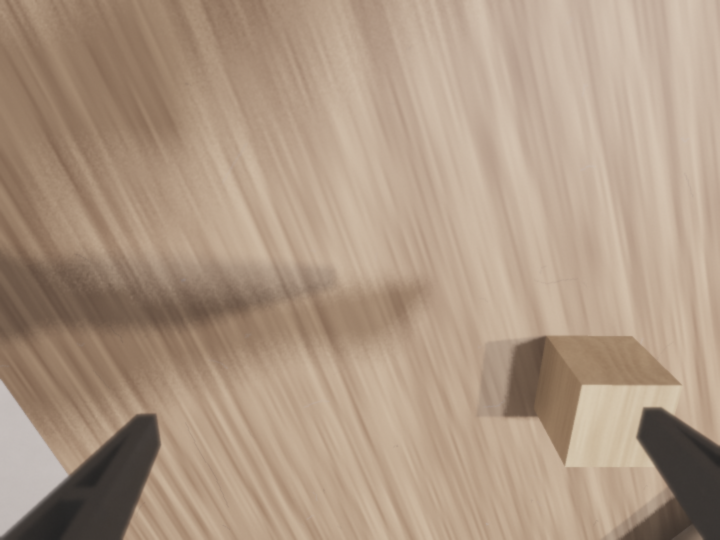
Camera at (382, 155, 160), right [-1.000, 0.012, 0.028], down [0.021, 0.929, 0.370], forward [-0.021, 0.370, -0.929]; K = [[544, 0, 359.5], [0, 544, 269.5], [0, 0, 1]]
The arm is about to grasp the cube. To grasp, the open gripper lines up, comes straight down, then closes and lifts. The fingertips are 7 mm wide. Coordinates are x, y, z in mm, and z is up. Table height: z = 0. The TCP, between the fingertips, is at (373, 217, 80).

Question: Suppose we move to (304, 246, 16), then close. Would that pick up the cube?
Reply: Yes.

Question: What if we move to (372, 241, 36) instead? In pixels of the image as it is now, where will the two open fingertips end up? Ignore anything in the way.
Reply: (226, 397) and (545, 393)

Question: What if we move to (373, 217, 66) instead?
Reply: (181, 383) and (604, 378)
